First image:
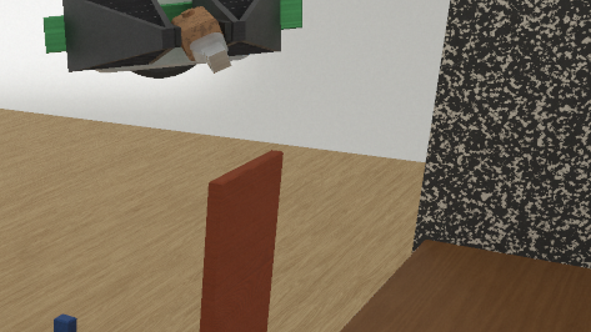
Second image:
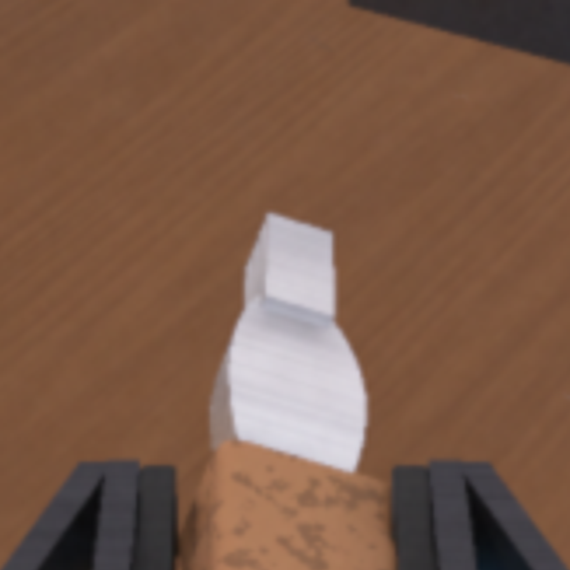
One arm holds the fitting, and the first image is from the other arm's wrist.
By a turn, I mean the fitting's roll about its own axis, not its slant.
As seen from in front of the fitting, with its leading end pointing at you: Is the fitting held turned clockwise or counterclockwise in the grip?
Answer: counterclockwise
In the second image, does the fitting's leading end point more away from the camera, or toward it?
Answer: away
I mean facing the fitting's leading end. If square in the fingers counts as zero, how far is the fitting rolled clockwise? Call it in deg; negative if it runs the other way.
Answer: -19
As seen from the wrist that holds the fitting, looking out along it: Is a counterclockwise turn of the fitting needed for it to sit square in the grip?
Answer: yes
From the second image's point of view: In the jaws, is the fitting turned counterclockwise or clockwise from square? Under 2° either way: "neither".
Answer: clockwise
